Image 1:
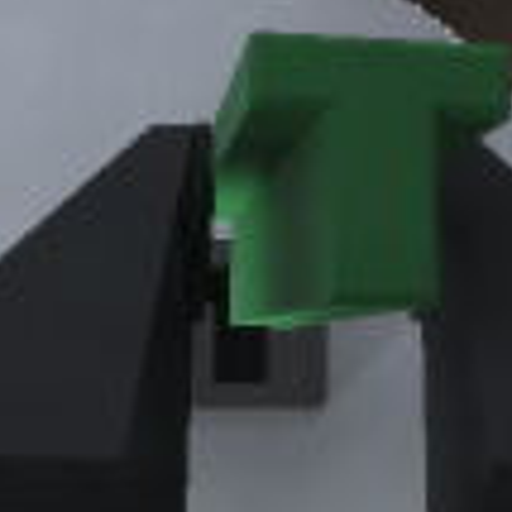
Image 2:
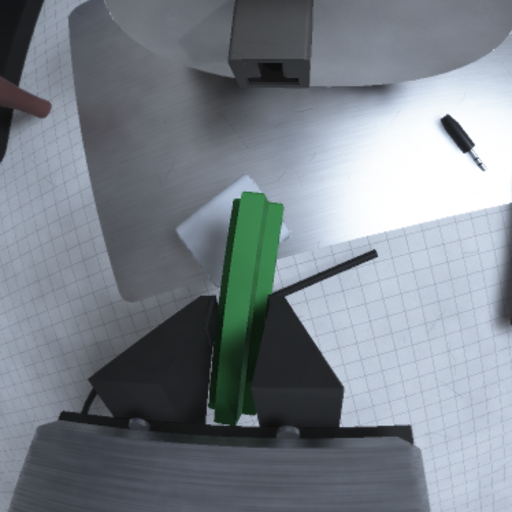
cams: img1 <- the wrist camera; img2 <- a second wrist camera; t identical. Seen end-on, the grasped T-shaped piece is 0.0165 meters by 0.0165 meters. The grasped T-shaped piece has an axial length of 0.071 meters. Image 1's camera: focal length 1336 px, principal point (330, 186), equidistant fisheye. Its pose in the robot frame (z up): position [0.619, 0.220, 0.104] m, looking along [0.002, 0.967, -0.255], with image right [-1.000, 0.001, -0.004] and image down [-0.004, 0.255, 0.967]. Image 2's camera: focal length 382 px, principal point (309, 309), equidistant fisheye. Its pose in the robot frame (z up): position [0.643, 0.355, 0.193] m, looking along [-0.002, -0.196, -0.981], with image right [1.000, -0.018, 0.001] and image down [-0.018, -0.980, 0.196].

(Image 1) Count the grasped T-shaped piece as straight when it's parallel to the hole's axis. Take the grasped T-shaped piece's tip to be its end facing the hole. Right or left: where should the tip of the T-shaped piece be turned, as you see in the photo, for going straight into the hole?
right
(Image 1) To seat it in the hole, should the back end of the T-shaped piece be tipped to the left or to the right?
left
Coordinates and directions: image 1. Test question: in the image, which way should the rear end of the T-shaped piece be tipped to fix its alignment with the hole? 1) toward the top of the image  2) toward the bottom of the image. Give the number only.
1
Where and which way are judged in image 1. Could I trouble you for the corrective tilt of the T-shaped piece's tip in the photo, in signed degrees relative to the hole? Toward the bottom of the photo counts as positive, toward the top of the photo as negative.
+8°
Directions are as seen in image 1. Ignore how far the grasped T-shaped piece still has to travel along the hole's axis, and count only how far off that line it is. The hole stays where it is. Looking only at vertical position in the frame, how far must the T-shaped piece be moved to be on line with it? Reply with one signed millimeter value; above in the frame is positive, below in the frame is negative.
-1.6 mm
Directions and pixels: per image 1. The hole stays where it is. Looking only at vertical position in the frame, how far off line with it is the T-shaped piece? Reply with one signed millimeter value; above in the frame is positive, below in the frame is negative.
+1.6 mm
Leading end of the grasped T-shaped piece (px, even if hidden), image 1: (262, 253)
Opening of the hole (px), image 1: (241, 323)
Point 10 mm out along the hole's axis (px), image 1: (241, 312)
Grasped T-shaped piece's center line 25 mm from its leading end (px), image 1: (289, 234)
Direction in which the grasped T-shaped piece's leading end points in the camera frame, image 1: [-0.15, 0.12, 0.98]
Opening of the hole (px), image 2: (271, 74)
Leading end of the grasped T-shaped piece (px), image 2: (257, 197)
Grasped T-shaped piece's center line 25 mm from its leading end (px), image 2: (245, 276)
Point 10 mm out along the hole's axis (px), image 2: (269, 102)
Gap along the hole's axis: 41.3 mm
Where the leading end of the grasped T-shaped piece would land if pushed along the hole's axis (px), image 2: (264, 76)
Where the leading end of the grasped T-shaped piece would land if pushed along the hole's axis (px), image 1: (258, 312)
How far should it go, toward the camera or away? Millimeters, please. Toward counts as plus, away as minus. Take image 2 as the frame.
+1.9 mm
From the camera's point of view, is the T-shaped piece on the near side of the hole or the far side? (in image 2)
The far side.
